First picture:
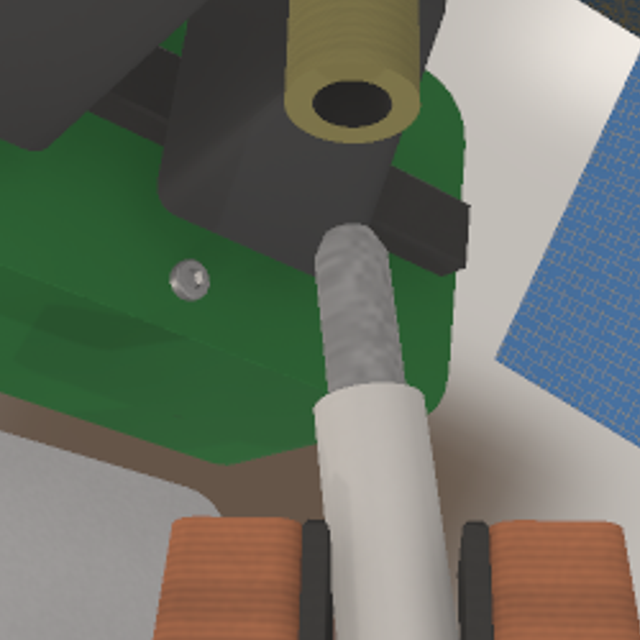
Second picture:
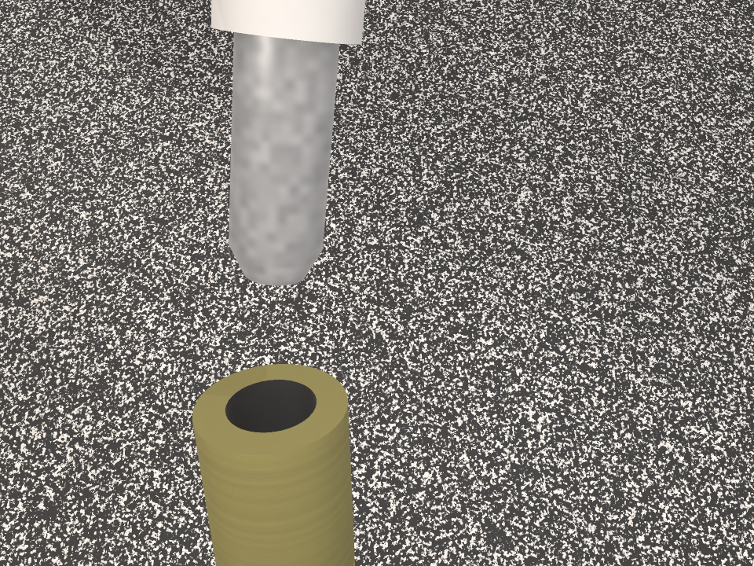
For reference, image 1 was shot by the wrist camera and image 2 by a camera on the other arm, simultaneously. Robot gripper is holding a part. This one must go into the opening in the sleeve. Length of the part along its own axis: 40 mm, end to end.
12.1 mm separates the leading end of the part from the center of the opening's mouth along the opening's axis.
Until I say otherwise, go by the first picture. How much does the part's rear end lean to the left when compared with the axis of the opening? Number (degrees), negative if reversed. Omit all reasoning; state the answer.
-7
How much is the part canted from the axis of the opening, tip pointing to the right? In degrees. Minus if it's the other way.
-7
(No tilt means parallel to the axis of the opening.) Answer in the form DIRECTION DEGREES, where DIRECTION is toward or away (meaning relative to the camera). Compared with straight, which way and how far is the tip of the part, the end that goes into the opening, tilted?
toward 3
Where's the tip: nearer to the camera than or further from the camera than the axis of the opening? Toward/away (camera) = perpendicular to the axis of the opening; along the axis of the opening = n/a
Further
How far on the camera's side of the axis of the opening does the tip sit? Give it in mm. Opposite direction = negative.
-3
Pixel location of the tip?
[348, 235]
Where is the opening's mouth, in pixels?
[352, 104]
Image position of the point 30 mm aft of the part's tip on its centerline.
[391, 589]
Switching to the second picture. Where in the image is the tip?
[274, 273]
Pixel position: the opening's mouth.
[271, 404]
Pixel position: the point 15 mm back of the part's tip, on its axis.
[287, 41]
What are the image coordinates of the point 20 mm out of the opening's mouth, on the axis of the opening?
[245, 152]
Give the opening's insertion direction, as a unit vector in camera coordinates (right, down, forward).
[0.02, 0.91, 0.42]
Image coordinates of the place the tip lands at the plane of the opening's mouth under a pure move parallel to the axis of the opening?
[287, 419]
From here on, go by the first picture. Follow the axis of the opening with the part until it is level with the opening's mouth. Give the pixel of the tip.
[350, 120]
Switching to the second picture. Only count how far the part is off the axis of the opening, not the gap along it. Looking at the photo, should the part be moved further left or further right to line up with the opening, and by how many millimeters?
Further left, 1 mm
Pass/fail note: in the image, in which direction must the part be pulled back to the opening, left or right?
Left
